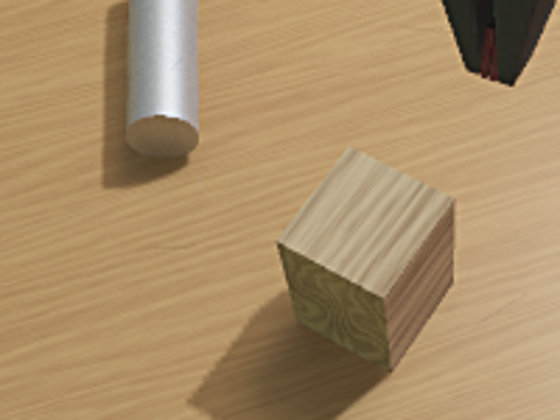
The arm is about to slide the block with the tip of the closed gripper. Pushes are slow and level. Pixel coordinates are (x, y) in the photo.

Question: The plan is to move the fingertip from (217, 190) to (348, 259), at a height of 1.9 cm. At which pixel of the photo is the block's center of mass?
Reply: (371, 263)

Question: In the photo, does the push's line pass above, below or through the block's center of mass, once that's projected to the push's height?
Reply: Through it

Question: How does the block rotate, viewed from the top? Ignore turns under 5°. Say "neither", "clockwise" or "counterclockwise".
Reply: neither
